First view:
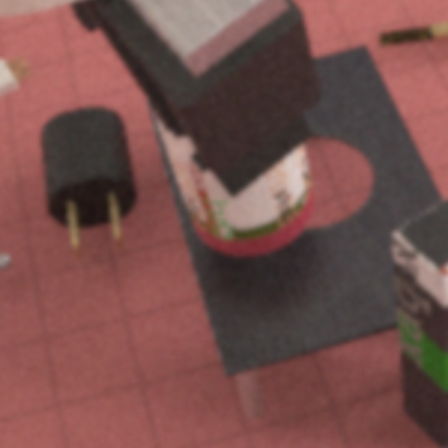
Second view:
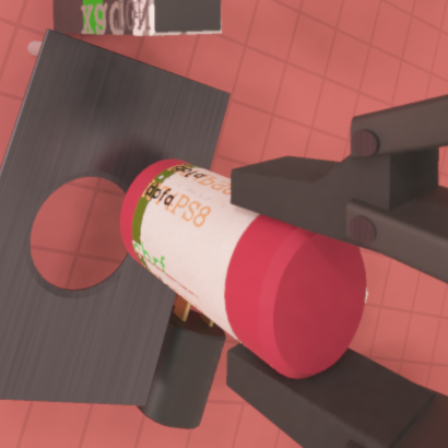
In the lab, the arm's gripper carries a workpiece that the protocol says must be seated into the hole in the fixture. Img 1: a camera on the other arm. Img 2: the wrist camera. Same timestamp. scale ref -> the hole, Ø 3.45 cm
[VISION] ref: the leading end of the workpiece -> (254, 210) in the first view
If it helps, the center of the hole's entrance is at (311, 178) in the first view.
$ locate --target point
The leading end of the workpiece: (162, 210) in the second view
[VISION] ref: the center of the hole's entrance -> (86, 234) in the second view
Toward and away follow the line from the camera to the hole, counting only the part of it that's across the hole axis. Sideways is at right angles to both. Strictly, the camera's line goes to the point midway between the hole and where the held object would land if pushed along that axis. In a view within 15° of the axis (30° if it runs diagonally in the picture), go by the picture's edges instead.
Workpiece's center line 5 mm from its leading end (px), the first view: (251, 198)
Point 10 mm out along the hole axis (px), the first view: (307, 153)
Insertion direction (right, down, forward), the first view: [0.00, 0.75, 0.66]
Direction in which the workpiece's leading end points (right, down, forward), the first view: [0.07, 0.71, 0.70]
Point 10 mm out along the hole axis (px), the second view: (98, 247)
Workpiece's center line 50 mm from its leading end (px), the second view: (290, 282)
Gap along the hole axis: 8.3 mm
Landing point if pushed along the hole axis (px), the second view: (150, 202)
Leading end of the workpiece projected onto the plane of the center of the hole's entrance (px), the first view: (258, 230)
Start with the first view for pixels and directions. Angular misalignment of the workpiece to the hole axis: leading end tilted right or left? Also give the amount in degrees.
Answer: Right, 4°
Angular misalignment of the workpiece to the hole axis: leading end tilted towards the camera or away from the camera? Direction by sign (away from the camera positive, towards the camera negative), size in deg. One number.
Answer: 2
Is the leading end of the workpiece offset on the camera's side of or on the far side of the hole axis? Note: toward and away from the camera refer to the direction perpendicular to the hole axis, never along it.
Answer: Camera's side
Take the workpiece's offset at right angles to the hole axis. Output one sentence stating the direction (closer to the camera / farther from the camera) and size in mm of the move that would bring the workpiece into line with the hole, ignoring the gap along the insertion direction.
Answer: Move it 16.3 mm farther from the camera.
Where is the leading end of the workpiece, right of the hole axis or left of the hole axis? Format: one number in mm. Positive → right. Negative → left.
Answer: -16.5
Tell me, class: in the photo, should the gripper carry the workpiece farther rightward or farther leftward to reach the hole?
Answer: It should carry it farther rightward.
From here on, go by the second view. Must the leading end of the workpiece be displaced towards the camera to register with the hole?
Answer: Yes
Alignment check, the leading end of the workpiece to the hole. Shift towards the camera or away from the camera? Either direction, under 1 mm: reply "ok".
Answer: Towards
